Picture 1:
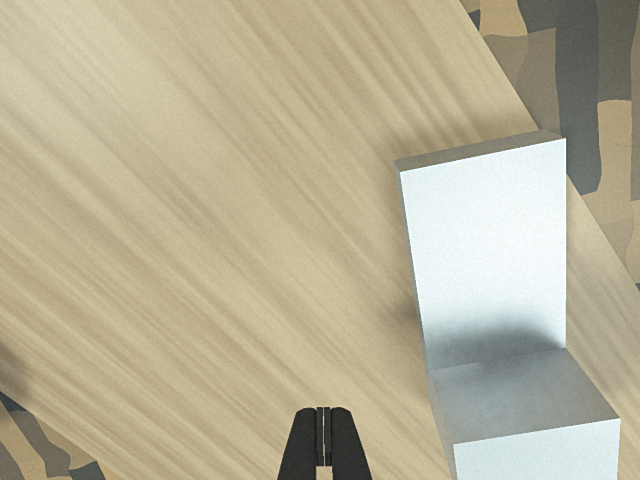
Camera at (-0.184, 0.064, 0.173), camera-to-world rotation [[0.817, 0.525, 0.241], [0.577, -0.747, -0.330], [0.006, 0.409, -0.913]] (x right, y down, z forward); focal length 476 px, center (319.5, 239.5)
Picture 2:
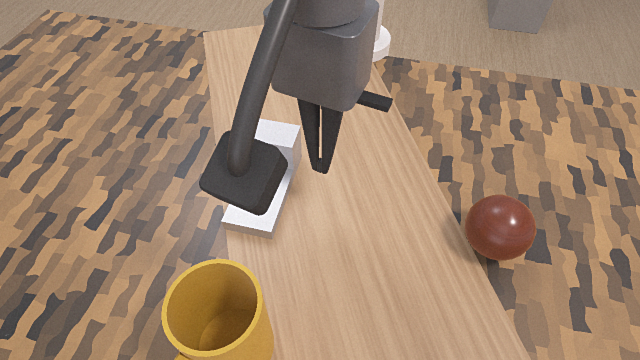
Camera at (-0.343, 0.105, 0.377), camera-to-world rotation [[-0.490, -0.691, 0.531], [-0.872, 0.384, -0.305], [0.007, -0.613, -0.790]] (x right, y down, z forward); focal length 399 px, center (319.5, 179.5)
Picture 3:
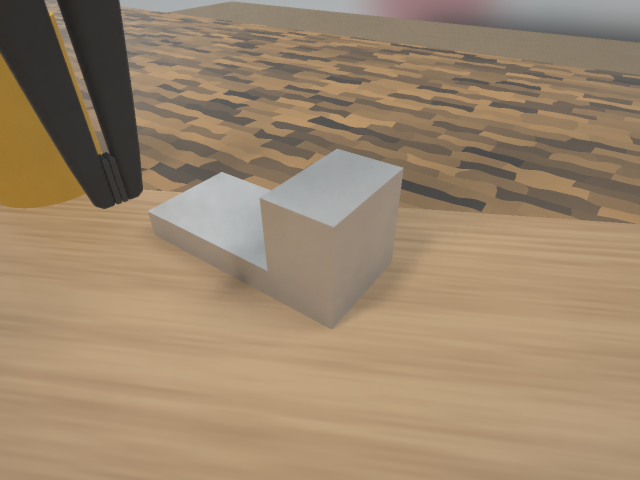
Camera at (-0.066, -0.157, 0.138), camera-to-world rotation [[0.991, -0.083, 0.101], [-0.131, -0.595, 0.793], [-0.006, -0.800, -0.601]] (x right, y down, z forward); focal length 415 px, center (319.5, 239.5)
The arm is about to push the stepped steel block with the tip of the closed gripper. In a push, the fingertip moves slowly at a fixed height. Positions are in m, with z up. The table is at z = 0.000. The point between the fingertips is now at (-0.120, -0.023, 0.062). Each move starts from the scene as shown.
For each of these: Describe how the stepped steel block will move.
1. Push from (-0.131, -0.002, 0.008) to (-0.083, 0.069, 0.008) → It slides, and turns clockwise by about 45° (seen from above).
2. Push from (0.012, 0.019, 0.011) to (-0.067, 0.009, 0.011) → It slides, and turns clockwise by about 20° (seen from above).
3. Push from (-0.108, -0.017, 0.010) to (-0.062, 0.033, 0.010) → It slides, and turns clockwise by about 45° (seen from above).
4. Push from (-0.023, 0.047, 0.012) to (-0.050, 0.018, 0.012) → It slides along with almost no turn.
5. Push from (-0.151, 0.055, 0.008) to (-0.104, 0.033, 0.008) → It slides along with almost no turn.
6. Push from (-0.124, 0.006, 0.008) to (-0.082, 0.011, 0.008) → It slides, and turns clockwise by about 15° (seen from above).
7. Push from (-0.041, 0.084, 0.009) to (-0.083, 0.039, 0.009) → It slides, and turns counterclockwise by about 25° (seen from above).
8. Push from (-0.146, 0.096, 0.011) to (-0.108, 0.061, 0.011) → It slides along with almost no turn.
